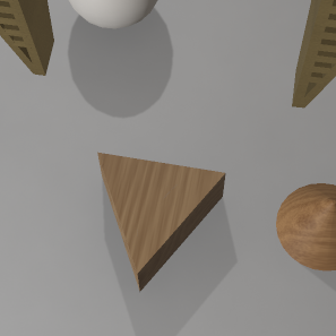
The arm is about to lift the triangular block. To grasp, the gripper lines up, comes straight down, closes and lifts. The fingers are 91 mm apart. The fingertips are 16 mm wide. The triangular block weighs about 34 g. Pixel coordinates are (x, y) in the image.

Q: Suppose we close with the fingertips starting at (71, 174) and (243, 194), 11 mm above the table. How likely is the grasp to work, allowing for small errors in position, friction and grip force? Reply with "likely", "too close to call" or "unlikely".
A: likely
